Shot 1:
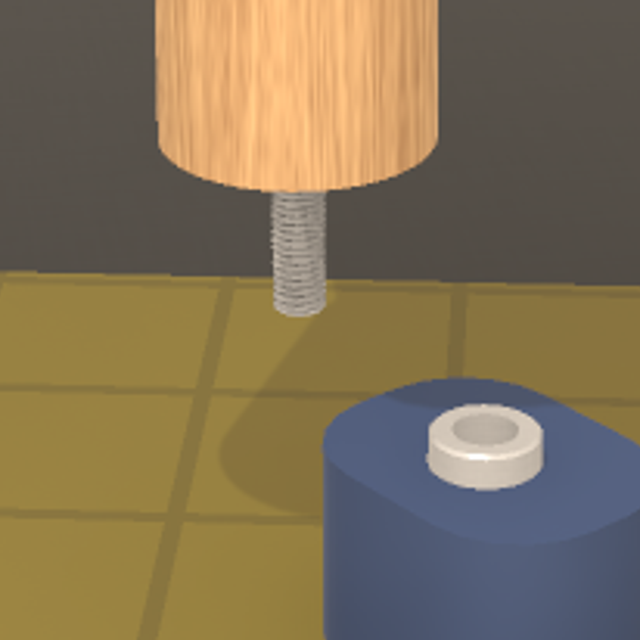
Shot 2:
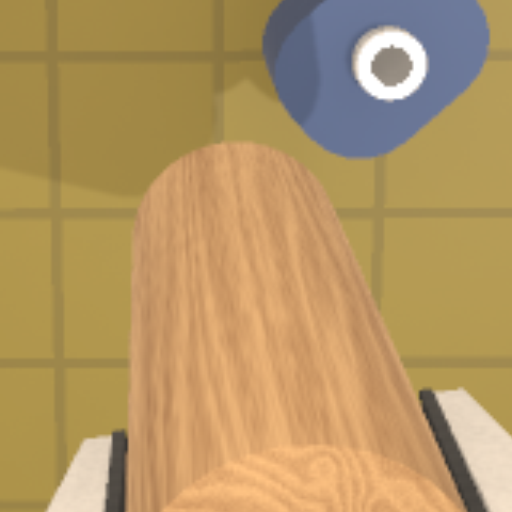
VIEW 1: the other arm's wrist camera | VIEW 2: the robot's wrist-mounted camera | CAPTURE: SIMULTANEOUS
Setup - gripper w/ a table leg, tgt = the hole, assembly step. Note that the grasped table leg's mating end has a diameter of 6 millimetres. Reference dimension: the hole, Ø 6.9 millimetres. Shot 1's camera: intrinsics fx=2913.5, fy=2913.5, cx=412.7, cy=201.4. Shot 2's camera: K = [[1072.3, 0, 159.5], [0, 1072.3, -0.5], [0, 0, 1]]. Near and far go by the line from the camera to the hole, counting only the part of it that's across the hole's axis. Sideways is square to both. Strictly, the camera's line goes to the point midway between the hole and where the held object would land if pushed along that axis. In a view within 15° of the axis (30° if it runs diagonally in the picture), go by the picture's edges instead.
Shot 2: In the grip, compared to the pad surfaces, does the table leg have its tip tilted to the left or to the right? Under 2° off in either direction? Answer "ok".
ok
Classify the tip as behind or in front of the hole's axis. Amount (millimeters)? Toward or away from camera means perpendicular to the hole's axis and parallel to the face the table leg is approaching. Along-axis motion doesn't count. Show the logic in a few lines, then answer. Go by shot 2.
Shot 2: tip at [225, 191], hole at [391, 66]
Shot 1: tip at [299, 305], hole at [485, 429]
Let g be the gap along the axis, d the offset away from shot 2's camera, and s the offset to the right in shot 2
s ≈ -33.2 mm
In shot 2 it looks -1.9 mm out along the axis: 0.31 g + 0.91 d + 0.28 s = -1.9
In shot 1 it looks 13.3 mm out along the axis: 0.88 g - 0.19 d - 0.43 s = 13.3
Solving: g = 0.6 mm, d = 7.9 mm
So: Behind, 7.9 mm
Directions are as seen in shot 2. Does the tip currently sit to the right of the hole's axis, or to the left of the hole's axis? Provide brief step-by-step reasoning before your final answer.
Tip at [225, 191], hole at [391, 66]
Gap along the axis ≈ 0.6 mm
Pushed straight in, it lands at [225, 190]
Its miss has a component of 202.6 px to the left
Scale that way ≈ 6.1 px/mm
Offset = 202.6 / 6.1 = 33.2 mm
So: Left
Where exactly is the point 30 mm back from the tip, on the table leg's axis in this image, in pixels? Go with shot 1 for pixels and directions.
[297, 53]
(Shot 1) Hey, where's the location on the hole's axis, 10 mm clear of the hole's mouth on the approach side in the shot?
[487, 341]
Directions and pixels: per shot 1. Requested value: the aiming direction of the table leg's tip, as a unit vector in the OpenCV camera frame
[-0.01, 0.91, 0.41]
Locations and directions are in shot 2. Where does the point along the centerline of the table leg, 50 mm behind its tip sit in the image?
[254, 337]
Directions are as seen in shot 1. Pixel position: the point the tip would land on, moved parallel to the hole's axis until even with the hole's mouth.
[299, 310]
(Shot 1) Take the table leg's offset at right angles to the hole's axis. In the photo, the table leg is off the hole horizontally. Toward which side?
The left side
